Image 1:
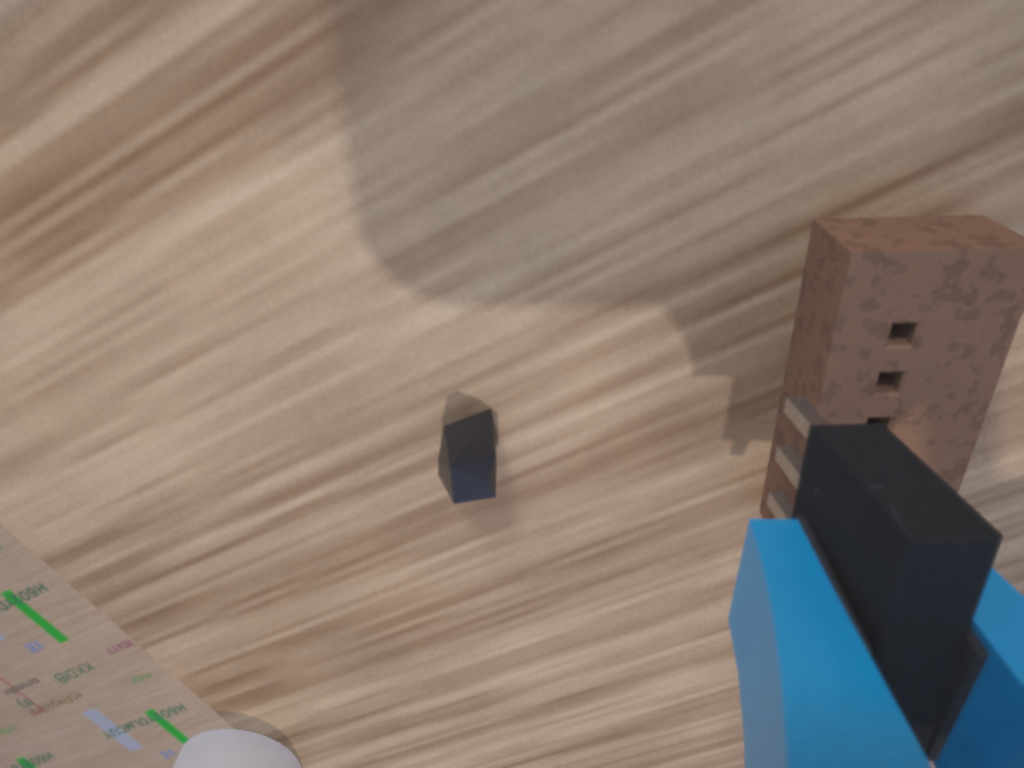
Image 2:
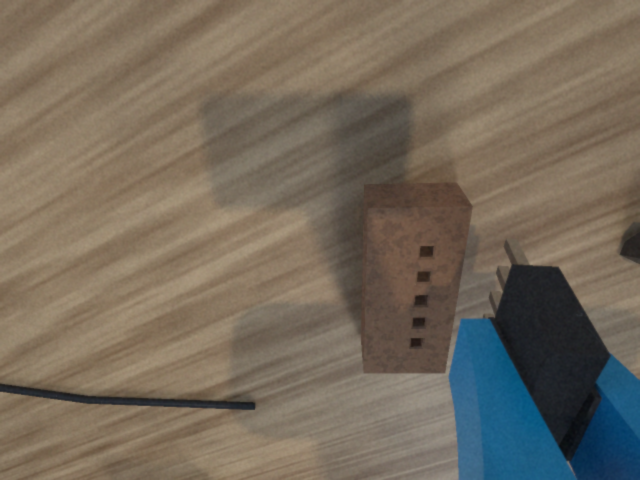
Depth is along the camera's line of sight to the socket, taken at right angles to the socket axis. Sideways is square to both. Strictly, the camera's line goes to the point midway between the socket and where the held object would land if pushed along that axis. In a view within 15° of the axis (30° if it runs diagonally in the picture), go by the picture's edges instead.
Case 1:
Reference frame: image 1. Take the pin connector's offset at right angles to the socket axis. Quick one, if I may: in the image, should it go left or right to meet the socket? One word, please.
right
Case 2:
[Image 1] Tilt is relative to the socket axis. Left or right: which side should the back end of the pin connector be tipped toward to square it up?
Left
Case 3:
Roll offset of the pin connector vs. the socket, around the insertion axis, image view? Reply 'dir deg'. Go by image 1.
cw 2
